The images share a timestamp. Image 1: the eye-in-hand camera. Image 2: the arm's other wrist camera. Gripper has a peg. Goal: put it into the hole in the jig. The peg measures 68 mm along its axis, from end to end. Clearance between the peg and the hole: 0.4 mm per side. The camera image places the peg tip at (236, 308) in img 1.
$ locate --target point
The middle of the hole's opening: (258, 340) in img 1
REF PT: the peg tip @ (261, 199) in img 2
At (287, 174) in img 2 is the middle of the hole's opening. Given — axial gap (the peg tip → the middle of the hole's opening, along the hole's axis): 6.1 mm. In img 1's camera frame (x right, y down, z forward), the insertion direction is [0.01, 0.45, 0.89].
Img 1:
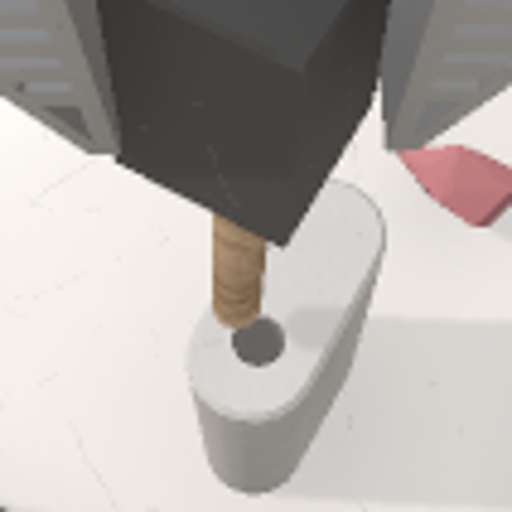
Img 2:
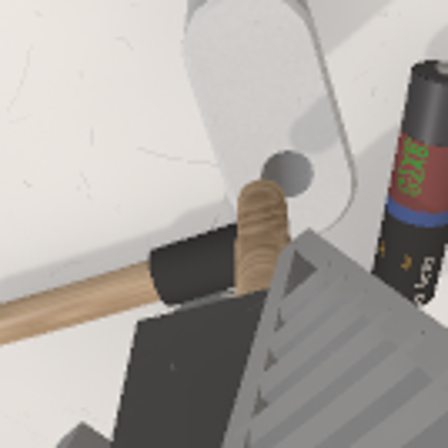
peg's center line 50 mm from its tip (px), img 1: (249, 78)
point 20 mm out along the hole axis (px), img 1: (259, 289)
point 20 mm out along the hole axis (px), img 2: (299, 251)
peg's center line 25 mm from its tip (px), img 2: (265, 292)
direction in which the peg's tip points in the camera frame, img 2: [0.00, -0.17, 0.99]
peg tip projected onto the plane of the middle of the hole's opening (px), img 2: (259, 177)
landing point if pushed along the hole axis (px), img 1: (237, 323)
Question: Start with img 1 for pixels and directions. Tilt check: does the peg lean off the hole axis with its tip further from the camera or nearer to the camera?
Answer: nearer
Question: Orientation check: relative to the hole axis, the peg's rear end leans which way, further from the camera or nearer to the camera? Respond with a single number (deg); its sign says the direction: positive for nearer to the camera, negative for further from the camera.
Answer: -5
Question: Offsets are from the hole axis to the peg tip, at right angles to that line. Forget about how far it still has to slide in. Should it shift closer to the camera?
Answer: Yes
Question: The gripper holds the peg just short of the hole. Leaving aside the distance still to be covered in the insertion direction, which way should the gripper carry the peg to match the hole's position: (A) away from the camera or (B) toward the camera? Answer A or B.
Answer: B
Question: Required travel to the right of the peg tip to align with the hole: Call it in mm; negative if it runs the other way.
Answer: 2.8
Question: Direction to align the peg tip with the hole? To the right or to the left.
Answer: right
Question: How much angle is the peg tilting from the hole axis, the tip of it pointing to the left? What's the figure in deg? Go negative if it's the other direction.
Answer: 2
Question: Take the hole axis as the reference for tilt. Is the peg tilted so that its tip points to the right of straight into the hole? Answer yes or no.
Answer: no
